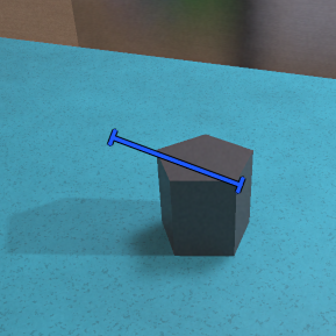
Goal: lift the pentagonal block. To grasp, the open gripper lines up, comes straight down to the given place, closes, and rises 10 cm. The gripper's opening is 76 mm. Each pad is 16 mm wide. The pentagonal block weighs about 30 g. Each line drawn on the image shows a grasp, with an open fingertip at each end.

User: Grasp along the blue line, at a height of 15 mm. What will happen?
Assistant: A finger hits the pentagonal block on the way in.
